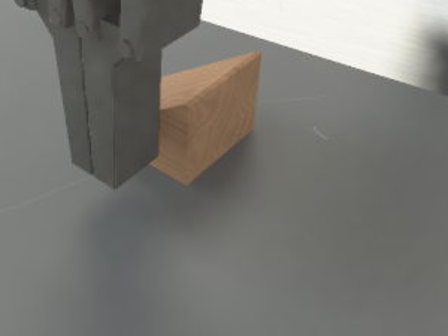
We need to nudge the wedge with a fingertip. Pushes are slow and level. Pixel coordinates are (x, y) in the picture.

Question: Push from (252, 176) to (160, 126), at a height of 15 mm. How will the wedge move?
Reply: It slides, and turns clockwise by about 25° (seen from above).
